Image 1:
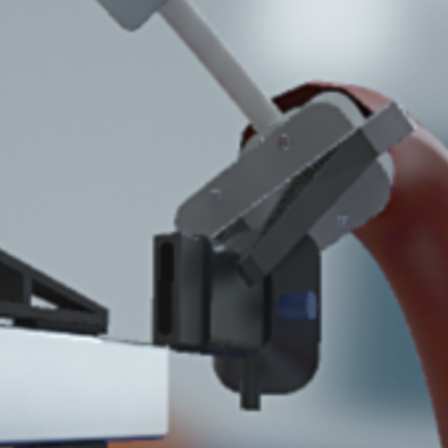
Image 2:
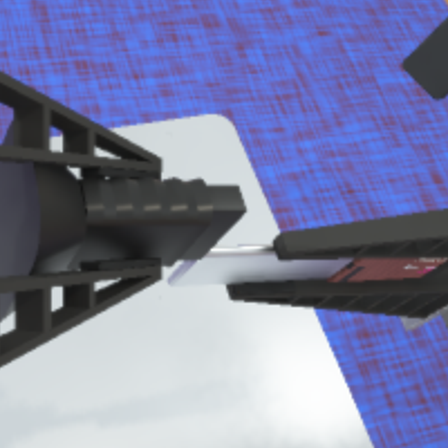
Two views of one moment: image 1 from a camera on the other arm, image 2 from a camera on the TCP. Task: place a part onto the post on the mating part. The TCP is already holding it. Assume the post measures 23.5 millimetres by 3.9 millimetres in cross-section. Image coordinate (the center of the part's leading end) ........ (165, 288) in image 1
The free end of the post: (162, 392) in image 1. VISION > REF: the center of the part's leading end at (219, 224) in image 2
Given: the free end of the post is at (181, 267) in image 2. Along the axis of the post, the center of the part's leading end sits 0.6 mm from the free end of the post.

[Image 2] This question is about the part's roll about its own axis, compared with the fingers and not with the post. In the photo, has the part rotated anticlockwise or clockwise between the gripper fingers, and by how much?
It has rotated 30° anticlockwise between the fingers.
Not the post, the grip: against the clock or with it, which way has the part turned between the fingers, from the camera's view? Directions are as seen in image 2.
against
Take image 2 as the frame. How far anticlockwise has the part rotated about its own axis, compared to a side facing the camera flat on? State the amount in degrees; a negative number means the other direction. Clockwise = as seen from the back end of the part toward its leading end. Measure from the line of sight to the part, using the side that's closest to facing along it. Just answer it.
30
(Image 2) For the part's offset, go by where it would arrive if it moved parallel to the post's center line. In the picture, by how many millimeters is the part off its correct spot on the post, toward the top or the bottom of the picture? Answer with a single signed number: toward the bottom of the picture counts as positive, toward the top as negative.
-12 mm
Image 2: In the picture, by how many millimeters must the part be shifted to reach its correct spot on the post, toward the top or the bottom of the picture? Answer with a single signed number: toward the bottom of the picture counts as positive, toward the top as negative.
+12 mm
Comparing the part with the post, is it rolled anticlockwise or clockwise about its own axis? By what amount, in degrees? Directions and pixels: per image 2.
0°
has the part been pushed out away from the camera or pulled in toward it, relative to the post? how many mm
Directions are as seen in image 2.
pulled in toward the camera, 23 mm
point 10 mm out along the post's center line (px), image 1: (182, 392)
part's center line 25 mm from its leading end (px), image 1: (212, 299)
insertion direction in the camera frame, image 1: [-0.56, -0.02, -0.83]
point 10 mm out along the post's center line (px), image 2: (152, 268)
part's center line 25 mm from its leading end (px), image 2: (137, 224)
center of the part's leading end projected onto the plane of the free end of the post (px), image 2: (221, 224)
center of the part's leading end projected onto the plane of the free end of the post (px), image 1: (164, 288)
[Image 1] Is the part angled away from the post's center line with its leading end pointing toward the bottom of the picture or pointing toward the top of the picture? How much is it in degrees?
0°
